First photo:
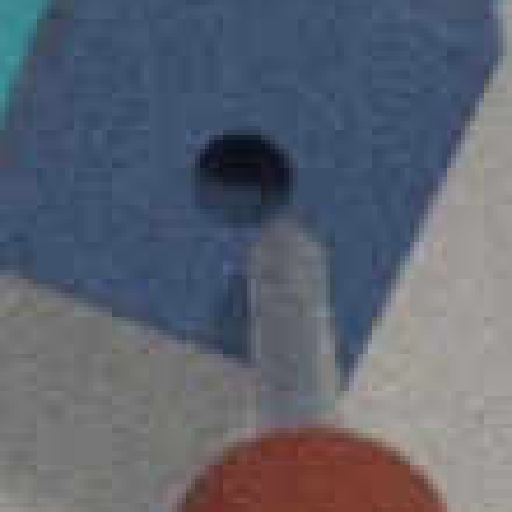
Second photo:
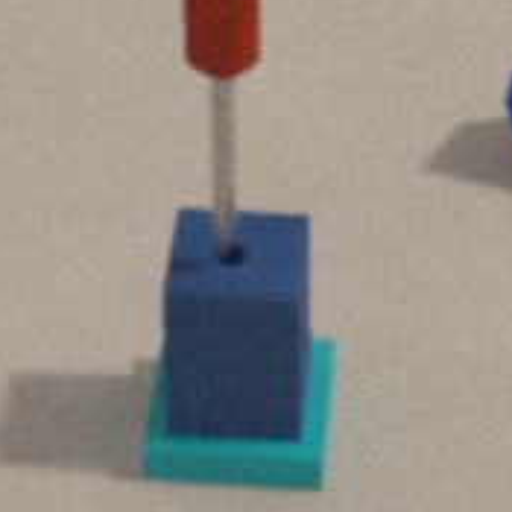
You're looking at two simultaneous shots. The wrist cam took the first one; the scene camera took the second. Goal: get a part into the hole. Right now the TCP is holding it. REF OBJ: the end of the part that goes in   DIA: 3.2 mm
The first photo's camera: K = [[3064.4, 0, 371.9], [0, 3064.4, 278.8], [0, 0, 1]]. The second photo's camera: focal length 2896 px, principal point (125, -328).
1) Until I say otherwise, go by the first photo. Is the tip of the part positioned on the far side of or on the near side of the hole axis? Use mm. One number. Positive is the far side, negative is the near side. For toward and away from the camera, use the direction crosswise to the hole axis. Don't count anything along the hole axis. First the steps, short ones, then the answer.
The first photo: leading end at (282, 223), hole at (242, 180)
The second photo: leading end at (224, 252), hole at (230, 254)
Let g be the gap along the axis, d the offset away from the first photo's camera, and s the offset to the right in the first photo
s ≈ 1.8 mm
In the first photo it looks 1.8 mm out along the axis: 0.33 g + 0.94 d - 0.02 s = 1.8
In the second photo it looks 0.3 mm out along the axis: 0.77 g - 0.16 d - 0.61 s = 0.3
Solving: g = 2.1 mm, d = 1.2 mm
Answer: 1.2
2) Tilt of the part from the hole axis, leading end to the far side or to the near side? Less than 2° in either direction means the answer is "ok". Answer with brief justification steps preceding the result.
Leading end at (282, 223)
20 mm back along its center line: (297, 406)
If it were straight, that would be at (282, 409)
The difference has a component of 2.8 px to the near side
At about 24.46 px/mm, that's 2.8 / 24.46 = 0.1 mm
Its tail end leans asin(0.1 / 20) = 0° that way
Answer: ok
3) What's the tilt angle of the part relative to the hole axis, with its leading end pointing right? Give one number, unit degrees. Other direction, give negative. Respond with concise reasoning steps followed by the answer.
Leading end at (282, 223)
20 mm back along its center line: (297, 406)
If it were straight, that would be at (282, 409)
The difference has a component of 14.9 px right
At about 26.72 px/mm, that's 14.9 / 26.72 = 0.6 mm
Its tail end leans asin(0.6 / 20) = 2° that way, so its leading end points left
Answer: -2
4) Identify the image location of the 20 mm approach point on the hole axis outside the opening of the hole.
(236, 357)
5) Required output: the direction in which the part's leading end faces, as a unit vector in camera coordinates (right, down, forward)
[-0.06, -0.36, 0.93]
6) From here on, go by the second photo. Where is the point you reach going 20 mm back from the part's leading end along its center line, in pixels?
(223, 133)
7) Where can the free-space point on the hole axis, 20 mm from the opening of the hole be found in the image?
(226, 134)
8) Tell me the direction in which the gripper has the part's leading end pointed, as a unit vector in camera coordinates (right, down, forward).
[0.03, 0.87, 0.49]
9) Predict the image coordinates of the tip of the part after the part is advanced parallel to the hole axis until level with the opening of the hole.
(225, 264)
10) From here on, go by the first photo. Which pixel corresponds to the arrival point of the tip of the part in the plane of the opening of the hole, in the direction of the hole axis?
(282, 207)
